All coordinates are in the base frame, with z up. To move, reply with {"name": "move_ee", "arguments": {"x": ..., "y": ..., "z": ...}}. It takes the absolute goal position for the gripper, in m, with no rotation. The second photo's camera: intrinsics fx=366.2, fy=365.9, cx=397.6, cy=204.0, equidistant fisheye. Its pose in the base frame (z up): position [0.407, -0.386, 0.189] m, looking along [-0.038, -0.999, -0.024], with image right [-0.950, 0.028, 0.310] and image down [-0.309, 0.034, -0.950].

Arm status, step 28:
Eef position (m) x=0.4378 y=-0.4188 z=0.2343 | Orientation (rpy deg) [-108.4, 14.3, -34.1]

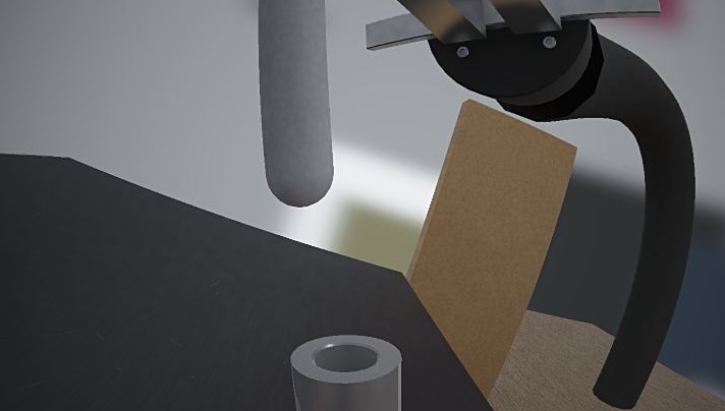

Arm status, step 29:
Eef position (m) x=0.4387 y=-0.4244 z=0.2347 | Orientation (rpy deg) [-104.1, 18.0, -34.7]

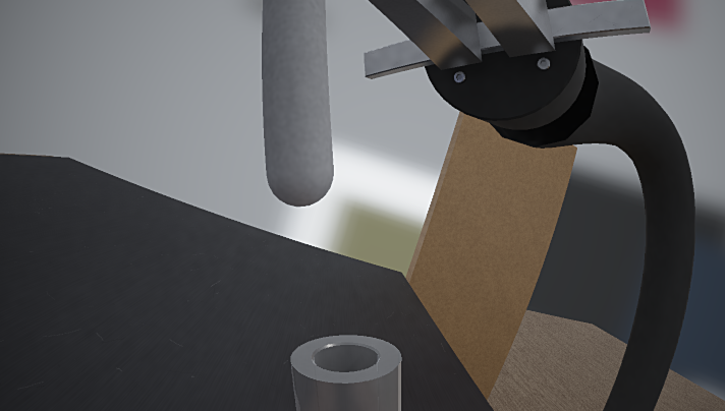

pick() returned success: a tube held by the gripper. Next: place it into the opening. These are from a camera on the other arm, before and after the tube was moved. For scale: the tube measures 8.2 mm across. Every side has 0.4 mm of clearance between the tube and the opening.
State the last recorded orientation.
[-104.1, 18.0, -34.7]

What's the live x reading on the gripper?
0.4387

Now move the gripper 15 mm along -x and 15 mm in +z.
{"name": "move_ee", "arguments": {"x": 0.4237, "y": -0.4244, "z": 0.2497}}
